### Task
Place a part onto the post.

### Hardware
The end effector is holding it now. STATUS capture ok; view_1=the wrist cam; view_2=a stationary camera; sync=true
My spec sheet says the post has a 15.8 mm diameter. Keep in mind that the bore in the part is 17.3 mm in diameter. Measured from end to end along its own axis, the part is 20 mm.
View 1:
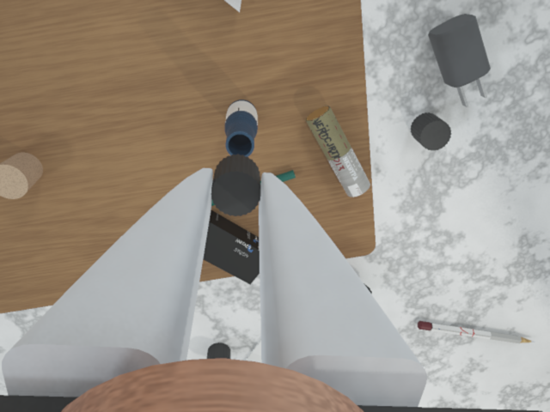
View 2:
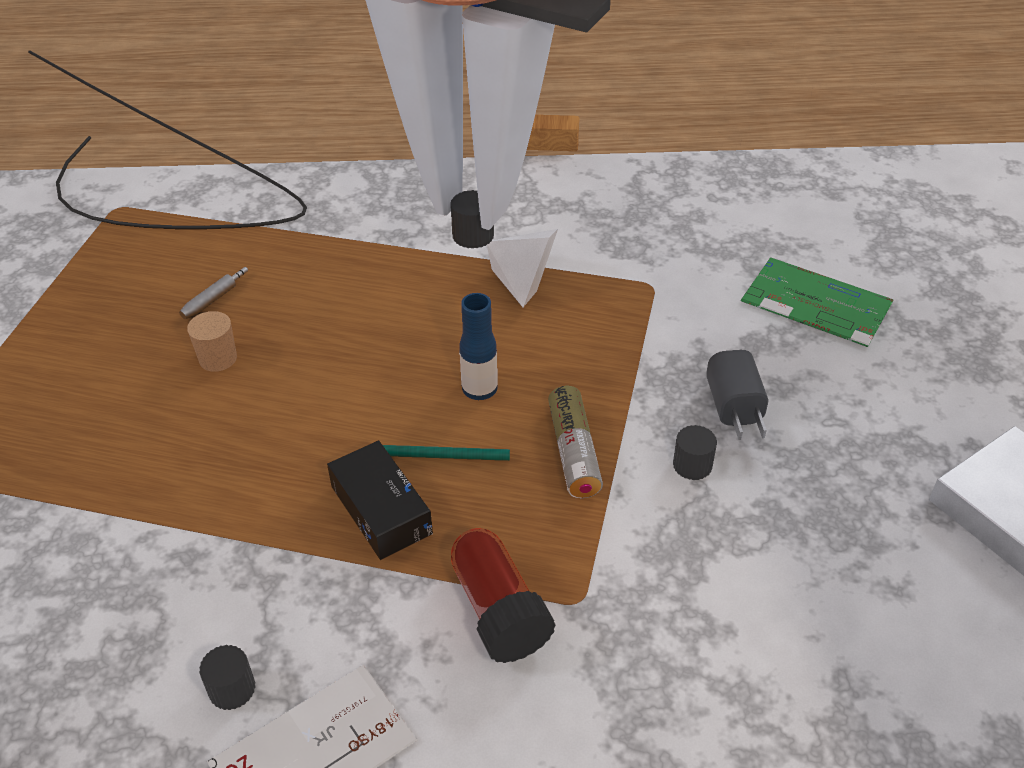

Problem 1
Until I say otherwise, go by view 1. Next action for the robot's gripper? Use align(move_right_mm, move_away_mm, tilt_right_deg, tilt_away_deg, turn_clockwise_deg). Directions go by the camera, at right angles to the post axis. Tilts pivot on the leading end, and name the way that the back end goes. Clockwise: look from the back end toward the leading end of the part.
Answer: align(0.3, 0.5, 0, 0, 0)
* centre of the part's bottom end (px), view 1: (237, 175)
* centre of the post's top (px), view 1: (240, 145)
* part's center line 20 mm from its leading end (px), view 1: (236, 194)
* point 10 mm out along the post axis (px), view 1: (239, 151)
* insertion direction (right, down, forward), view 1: [-0.05, -0.45, 0.89]
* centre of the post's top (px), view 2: (476, 302)
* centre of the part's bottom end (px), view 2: (473, 235)
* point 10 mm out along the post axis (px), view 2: (475, 287)
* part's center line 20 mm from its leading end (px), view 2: (471, 202)
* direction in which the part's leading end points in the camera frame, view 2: [0.01, 0.70, 0.71]
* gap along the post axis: 43.8 mm
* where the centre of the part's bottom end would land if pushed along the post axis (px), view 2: (476, 301)
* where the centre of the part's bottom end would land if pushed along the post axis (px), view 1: (239, 144)
